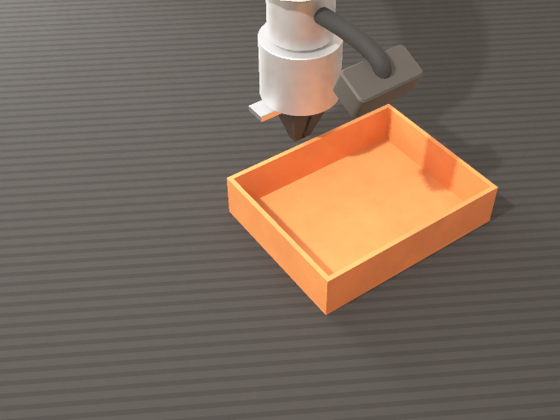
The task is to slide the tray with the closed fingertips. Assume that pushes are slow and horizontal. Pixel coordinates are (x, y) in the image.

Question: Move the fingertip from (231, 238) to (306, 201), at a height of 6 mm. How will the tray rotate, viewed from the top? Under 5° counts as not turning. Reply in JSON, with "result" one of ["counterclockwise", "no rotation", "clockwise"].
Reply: {"result": "clockwise"}
